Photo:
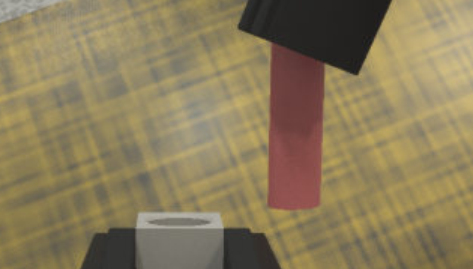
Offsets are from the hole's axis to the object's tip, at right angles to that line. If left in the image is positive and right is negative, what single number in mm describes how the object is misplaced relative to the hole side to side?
-27.5 mm

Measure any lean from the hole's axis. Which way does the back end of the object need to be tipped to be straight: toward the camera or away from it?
The back end needs to be tipped away from the camera.

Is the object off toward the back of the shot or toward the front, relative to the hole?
Toward the back
